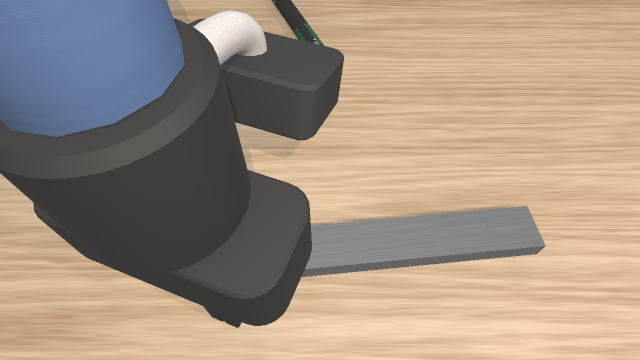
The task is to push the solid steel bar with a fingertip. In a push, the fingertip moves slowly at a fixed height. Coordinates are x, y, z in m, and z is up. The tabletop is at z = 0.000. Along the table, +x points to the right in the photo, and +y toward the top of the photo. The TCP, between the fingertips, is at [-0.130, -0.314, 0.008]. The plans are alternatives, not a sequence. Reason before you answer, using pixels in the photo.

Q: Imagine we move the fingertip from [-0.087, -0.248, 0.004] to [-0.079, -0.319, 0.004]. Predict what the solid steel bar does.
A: Center of mass: [403, 241]
Path: [311, 209] to [322, 317]
Looking along the push, its line passes 0.056 m right of the center of mass.
Pushing on the right turns it counterclockwise.
Answer: It slides, and turns counterclockwise by about 35° (seen from above).

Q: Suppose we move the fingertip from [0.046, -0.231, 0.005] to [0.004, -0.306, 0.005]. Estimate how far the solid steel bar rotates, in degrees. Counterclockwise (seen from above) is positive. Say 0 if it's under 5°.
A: Center of mass: [403, 241]
Path: [501, 187] to [464, 293]
Looking along the push, its line passes 0.044 m left of the center of mass.
Pushing on the left turns it clockwise.
Answer: -39

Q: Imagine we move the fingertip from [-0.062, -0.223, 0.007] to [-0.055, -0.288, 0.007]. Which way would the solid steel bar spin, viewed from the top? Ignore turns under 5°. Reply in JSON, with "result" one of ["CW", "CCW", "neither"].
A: Center of mass: [403, 241]
Path: [347, 177] to [361, 264]
Looking along the push, its line passes 0.029 m right of the center of mass.
Pushing on the right turns it counterclockwise.
Answer: {"result": "CCW"}

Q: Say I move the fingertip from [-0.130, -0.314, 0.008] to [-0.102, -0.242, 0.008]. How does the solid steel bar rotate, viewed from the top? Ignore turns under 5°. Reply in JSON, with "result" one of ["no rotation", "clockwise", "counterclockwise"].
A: Center of mass: [403, 241]
Path: [233, 306] to [288, 199]
Looking along the push, its line passes 0.081 m left of the center of mass.
Pushing on the left turns it clockwise.
Answer: {"result": "clockwise"}

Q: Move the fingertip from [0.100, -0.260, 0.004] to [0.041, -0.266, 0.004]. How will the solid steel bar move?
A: Center of mass: [403, 241]
Path: [595, 224] to [508, 233]
The line of the push goes through the center of mass.
That leaves almost no lever to turn it.
Answer: It slides along with almost no turn.

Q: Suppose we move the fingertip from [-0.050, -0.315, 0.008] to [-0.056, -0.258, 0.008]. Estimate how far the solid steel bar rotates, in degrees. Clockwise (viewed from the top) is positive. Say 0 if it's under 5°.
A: Center of mass: [403, 241]
Path: [373, 307] to [357, 219]
Looking along the push, its line passes 0.027 m left of the center of mass.
Pushing on the left turns it clockwise.
Answer: 27

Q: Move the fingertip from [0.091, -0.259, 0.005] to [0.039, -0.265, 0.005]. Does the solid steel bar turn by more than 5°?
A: Center of mass: [403, 241]
Path: [581, 223] to [505, 231]
The line of the push goes through the center of mass.
That leaves almost no lever to turn it.
Answer: No
